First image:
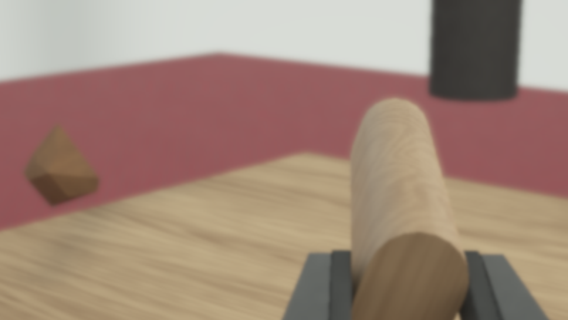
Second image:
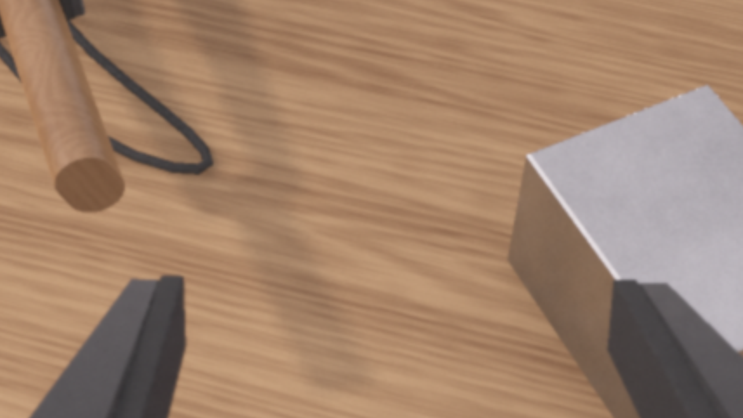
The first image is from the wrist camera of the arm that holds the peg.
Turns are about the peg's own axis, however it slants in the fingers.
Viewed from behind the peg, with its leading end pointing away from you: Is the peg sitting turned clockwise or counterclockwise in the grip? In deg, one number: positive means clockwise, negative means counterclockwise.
20
